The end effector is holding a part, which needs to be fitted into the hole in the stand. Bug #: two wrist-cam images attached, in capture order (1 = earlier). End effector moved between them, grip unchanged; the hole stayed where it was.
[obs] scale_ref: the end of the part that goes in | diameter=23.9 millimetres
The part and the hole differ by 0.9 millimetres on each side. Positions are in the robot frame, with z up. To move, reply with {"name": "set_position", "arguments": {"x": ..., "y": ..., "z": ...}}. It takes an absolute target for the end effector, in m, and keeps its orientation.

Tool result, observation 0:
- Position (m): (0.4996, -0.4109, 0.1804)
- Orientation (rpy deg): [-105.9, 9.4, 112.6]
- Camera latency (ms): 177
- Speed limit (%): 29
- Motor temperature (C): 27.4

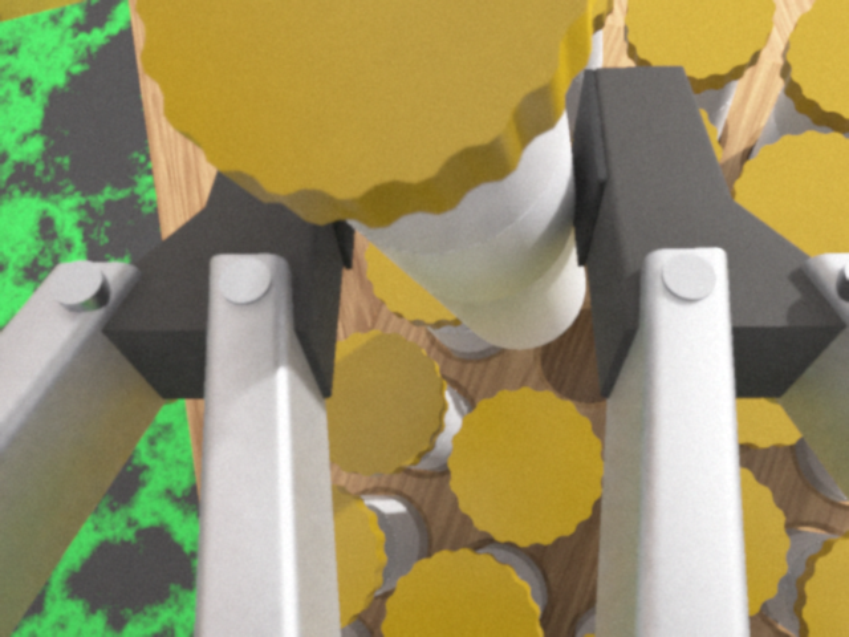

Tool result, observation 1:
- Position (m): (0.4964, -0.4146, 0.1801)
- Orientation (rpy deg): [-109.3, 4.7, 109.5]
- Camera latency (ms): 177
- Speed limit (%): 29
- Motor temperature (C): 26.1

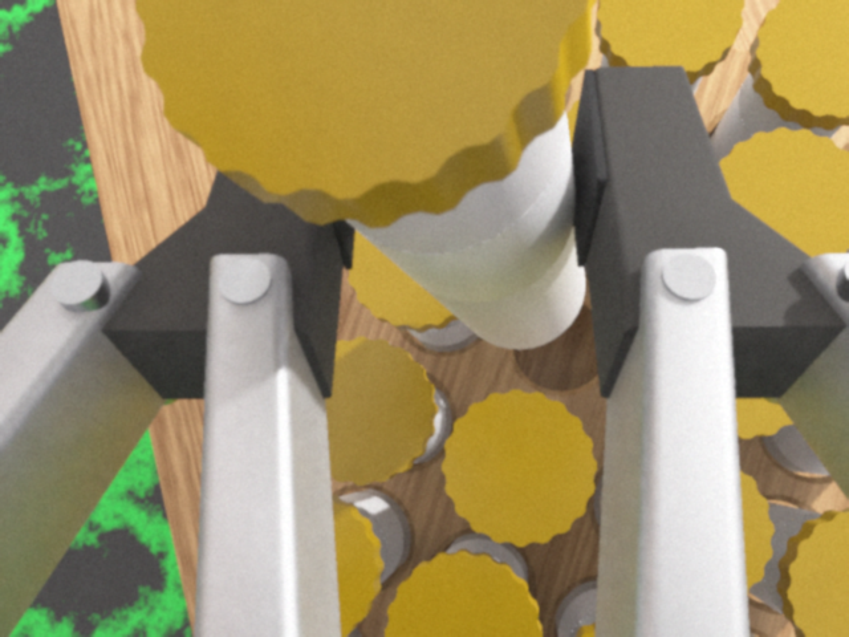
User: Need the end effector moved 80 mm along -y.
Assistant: {"name": "set_position", "arguments": {"x": 0.4964, "y": -0.4946, "z": 0.1801}}
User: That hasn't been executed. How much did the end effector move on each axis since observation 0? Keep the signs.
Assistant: (-0.0032, -0.0037, -0.0003)
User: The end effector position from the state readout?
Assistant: (0.4964, -0.4146, 0.1801)
